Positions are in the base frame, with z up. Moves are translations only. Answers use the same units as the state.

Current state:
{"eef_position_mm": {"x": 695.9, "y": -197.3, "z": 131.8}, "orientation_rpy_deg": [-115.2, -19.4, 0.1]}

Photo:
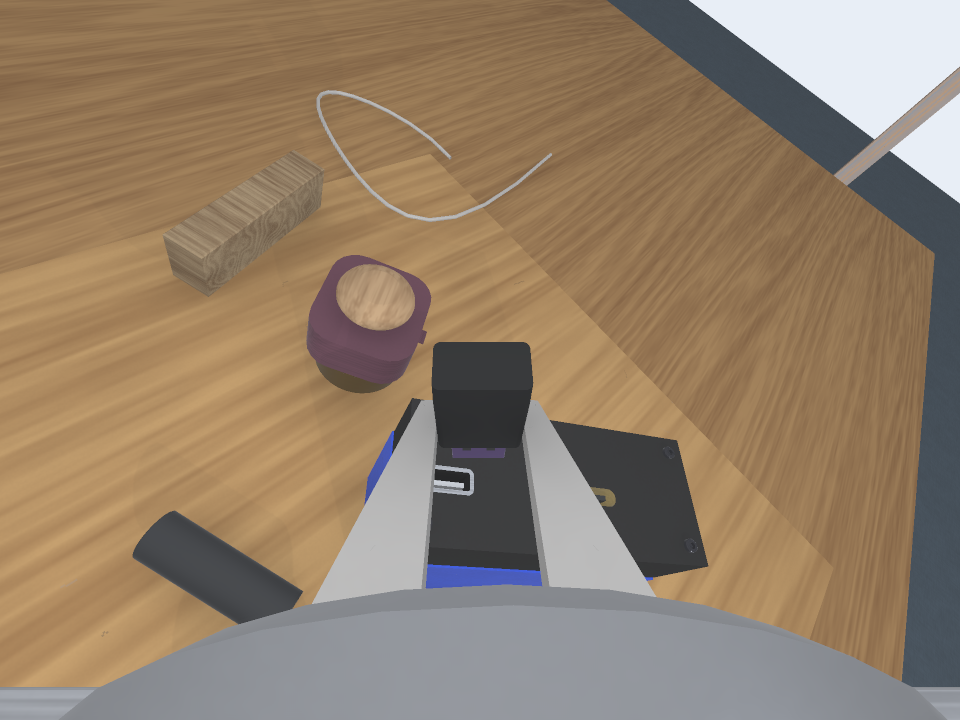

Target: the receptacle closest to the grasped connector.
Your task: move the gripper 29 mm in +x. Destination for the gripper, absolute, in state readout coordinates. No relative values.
{"x": 724.9, "y": -197.3, "z": 131.8}
